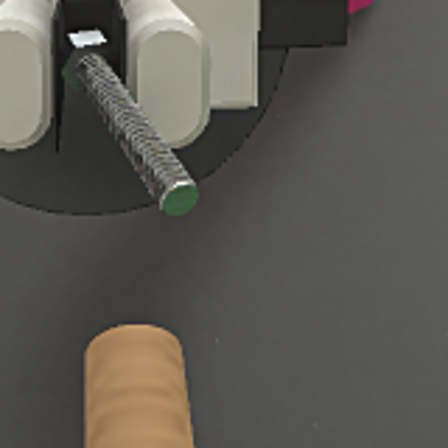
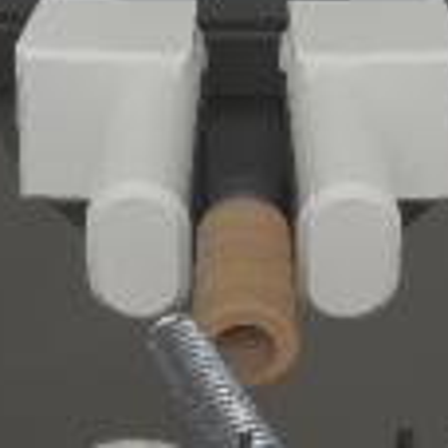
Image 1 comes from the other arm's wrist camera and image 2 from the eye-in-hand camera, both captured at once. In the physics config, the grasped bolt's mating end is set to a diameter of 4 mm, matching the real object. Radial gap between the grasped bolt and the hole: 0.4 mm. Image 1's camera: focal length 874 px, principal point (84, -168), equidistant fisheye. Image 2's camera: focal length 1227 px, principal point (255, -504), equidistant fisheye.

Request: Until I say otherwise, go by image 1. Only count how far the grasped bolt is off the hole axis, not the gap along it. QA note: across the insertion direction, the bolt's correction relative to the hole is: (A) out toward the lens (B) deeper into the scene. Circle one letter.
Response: B

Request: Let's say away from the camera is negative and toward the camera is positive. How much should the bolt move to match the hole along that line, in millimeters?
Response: -7.8 mm

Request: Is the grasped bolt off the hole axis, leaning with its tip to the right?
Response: Yes

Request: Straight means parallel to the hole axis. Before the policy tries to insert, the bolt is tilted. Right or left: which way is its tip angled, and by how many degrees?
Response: Right, 18 degrees

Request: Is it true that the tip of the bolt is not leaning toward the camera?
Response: Yes
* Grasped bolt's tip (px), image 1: (180, 200)
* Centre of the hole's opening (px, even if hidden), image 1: (133, 352)
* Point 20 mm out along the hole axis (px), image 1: (124, 213)
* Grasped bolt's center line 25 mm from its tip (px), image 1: (91, 67)
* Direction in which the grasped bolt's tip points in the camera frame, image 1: [0.32, 0.26, -0.91]
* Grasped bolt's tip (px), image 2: (175, 337)
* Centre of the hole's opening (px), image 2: (244, 349)
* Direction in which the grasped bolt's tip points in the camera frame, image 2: [-0.33, 0.13, 0.94]
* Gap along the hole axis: 11.1 mm
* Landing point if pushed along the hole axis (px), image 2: (182, 257)
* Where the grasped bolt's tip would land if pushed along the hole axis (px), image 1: (193, 282)

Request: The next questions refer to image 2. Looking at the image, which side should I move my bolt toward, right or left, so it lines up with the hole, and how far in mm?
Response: Right, 4.8 mm

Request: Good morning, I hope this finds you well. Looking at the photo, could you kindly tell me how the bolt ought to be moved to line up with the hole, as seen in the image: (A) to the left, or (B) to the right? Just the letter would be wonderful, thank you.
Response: B
